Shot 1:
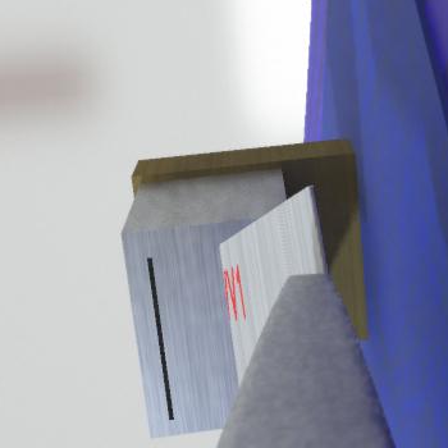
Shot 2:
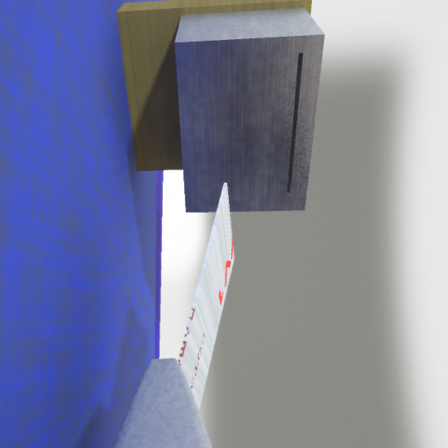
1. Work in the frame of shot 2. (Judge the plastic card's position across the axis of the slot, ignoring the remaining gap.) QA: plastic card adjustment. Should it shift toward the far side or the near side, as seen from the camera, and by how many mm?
Near side, 11.2 mm
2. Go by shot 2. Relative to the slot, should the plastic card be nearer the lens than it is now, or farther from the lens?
Nearer
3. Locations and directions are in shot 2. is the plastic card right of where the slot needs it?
no
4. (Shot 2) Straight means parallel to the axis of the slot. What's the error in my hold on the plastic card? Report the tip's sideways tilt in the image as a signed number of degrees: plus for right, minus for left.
19°
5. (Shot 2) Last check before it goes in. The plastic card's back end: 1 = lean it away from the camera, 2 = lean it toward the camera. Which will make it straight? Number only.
2
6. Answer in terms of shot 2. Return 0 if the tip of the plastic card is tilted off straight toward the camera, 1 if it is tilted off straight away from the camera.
0
